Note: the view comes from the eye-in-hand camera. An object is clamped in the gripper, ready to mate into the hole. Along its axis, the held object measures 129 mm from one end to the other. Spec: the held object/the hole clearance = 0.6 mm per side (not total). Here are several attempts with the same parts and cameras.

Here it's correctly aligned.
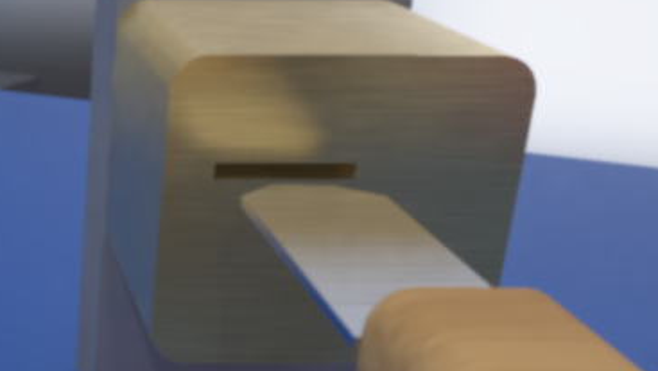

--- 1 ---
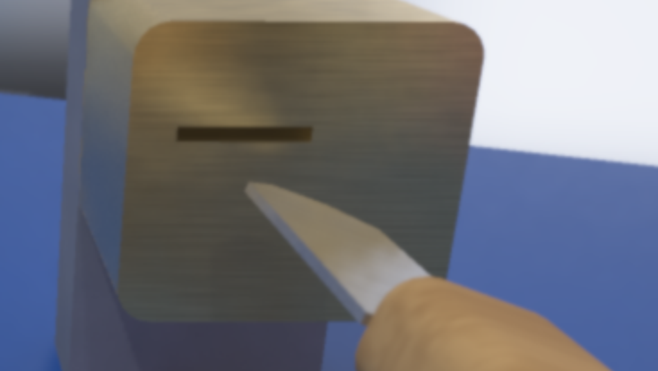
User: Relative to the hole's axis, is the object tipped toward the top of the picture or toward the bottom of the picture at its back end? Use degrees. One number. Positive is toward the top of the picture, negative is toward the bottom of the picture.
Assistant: 0
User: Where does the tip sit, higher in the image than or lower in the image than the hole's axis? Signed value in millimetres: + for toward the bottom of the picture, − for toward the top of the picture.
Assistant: 5.0

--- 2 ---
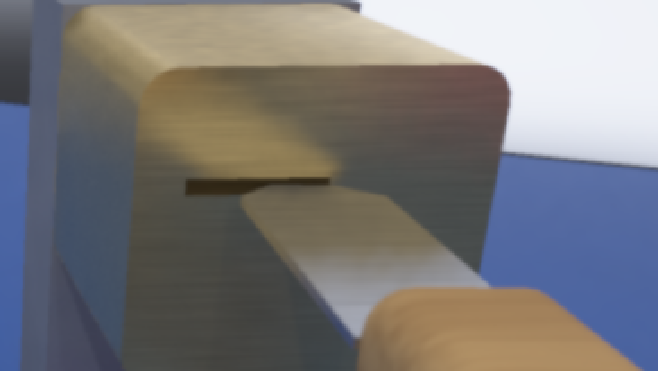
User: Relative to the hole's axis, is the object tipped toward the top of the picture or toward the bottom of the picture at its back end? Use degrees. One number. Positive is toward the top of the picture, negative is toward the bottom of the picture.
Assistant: 0
